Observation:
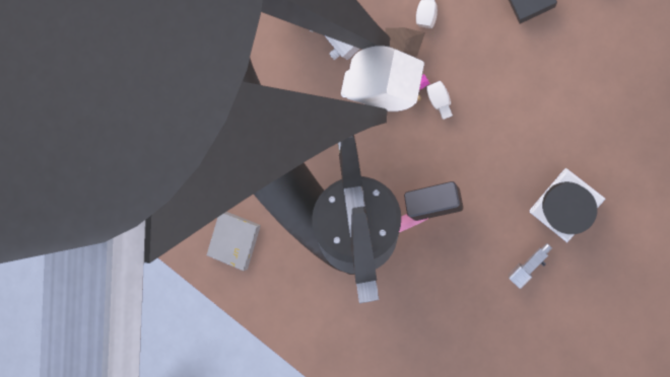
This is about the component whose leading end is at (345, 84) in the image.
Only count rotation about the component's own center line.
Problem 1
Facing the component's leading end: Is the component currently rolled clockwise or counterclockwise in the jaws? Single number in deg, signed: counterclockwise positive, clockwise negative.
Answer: +11
